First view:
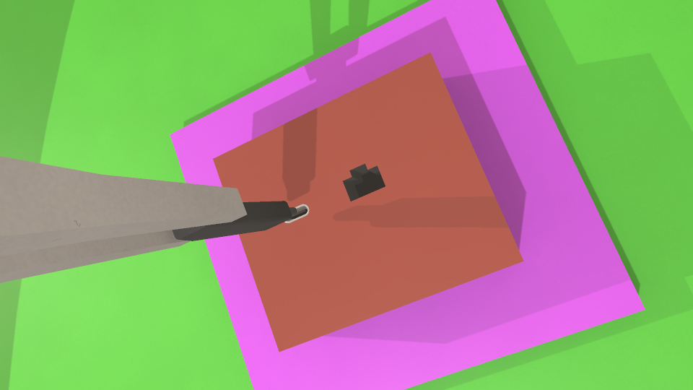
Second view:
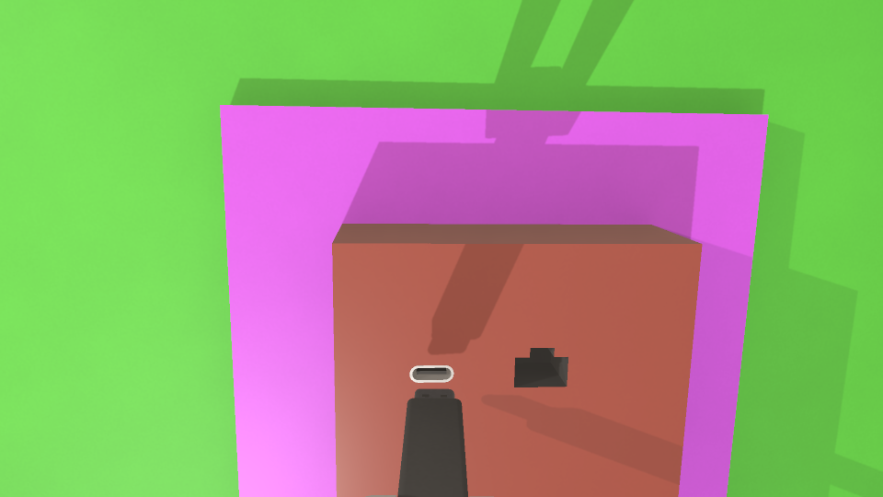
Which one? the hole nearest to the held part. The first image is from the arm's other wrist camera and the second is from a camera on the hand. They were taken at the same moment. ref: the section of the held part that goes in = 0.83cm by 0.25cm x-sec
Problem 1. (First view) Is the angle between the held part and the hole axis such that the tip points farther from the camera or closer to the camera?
Closer
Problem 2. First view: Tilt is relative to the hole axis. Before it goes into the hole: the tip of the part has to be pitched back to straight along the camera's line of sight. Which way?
Away from the lens
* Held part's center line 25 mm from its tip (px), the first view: [243, 218]
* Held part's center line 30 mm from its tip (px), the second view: [433, 480]
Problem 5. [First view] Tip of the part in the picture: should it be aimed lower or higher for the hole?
lower
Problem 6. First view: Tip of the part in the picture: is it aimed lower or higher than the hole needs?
higher
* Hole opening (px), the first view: [295, 213]
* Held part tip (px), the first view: [285, 214]
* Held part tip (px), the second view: [434, 393]
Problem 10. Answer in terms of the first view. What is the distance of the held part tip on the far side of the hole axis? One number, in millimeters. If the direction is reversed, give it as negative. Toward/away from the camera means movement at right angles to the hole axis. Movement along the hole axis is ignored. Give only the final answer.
0
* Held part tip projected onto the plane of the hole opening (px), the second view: [432, 377]
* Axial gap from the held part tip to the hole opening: 9 mm
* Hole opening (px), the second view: [431, 373]
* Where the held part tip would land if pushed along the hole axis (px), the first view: [296, 215]
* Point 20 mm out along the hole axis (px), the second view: [438, 414]
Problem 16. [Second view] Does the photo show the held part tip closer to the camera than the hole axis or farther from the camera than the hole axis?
Farther
